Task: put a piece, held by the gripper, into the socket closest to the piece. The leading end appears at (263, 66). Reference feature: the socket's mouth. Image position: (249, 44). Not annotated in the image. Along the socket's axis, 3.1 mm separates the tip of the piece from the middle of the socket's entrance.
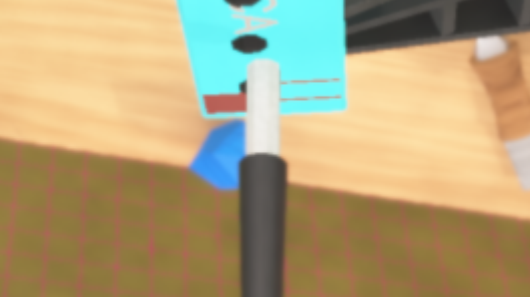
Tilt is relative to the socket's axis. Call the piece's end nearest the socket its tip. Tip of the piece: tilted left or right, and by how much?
Right by 2°

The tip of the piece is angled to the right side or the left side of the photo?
It is angled to the right side.

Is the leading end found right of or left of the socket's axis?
right

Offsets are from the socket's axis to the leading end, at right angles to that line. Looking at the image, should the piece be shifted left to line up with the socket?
Yes

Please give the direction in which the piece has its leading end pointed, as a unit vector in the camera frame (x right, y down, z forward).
[0.00, -0.96, 0.26]

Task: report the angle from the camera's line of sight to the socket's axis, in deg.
59

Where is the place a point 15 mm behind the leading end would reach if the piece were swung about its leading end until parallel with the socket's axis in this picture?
(267, 194)

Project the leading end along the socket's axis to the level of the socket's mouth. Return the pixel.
(263, 41)

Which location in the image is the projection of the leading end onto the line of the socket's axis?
(250, 69)

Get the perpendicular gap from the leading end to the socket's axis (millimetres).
2
